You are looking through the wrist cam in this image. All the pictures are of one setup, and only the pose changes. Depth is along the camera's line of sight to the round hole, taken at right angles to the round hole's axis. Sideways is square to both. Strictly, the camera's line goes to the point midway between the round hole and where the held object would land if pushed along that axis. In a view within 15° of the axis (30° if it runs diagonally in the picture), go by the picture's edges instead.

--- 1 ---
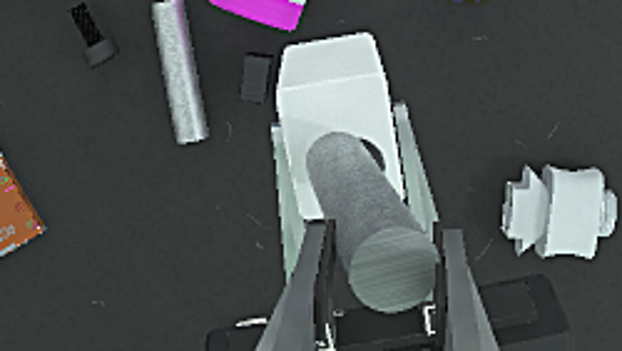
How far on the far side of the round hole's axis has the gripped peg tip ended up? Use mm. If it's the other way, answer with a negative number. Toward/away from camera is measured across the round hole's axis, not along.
-2.9

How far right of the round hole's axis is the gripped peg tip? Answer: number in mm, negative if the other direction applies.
-4.9

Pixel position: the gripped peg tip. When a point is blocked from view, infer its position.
(337, 162)

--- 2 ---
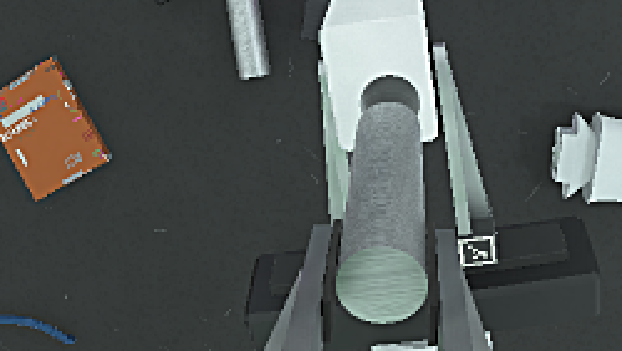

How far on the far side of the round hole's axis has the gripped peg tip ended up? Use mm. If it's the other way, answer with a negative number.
0.0

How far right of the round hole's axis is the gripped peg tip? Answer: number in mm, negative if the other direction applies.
0.0

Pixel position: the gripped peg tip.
(388, 131)

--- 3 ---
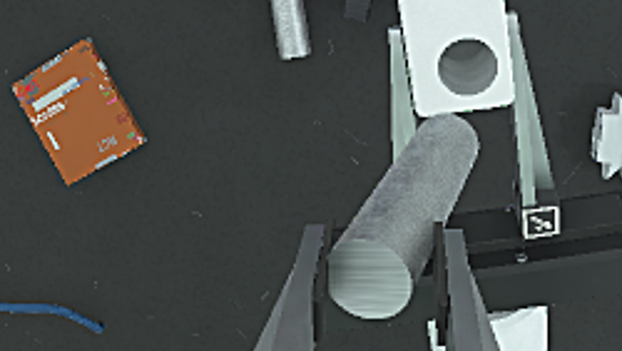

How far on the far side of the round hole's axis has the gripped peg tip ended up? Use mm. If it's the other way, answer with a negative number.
13.8

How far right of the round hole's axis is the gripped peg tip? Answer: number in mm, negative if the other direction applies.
-11.2

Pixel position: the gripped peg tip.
(446, 144)

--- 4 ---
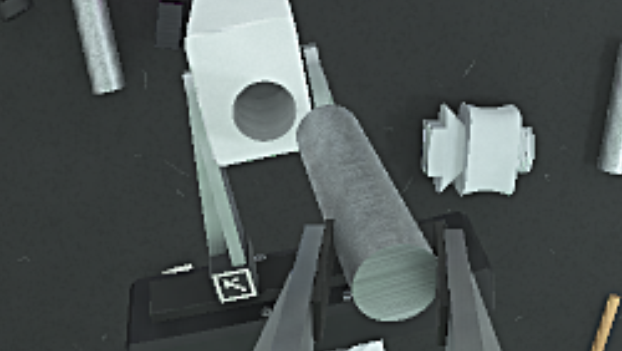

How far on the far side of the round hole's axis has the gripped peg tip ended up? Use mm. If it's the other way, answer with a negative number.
7.9

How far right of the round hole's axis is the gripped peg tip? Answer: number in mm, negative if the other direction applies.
18.5

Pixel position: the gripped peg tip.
(328, 135)

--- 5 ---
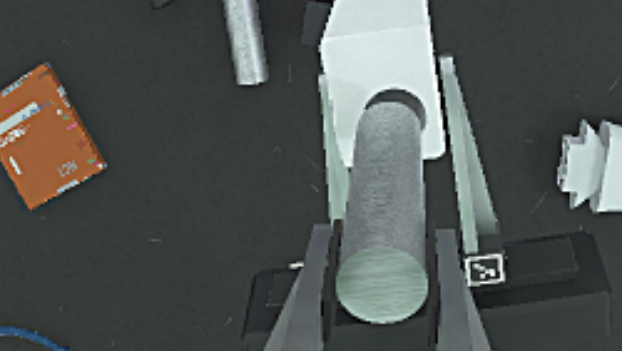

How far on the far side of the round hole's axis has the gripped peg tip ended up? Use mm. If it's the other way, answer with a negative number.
0.8

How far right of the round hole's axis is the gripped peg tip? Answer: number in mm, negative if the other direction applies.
-1.7

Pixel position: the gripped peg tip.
(388, 131)

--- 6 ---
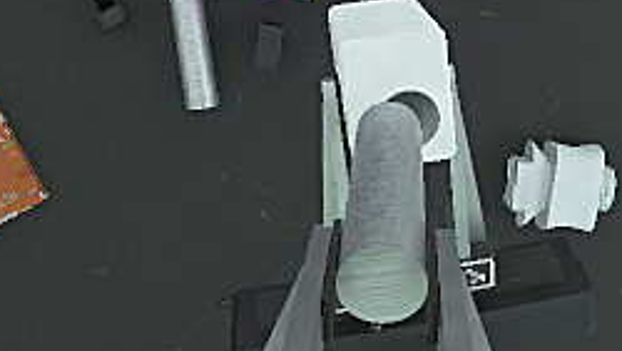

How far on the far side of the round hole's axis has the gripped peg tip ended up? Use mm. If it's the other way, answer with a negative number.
-4.1

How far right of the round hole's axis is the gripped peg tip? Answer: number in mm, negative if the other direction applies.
-7.5

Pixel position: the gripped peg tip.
(388, 131)

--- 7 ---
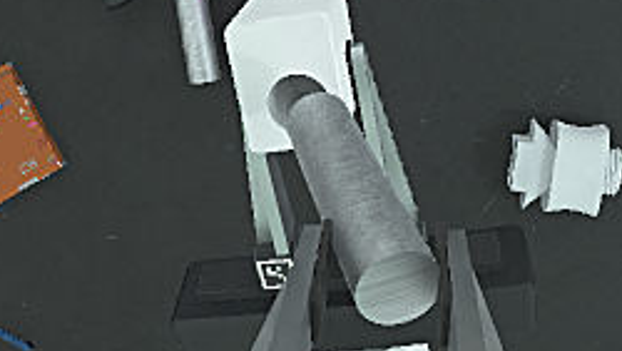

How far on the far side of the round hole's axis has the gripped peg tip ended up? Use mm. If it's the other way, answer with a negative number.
-2.8

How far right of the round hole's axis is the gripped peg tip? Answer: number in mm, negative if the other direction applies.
8.0

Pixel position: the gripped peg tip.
(318, 122)

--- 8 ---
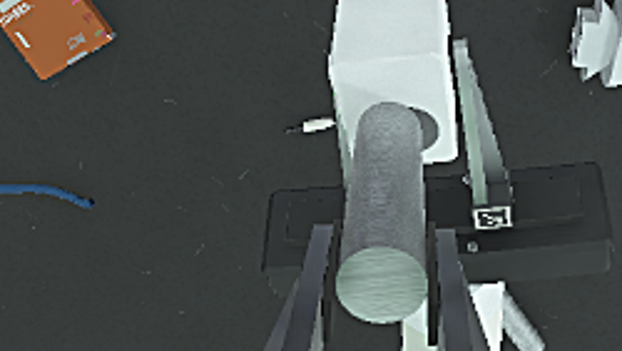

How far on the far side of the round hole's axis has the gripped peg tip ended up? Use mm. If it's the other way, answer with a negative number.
-3.2

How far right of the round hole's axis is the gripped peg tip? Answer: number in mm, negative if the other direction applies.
-5.8

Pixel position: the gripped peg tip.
(388, 131)
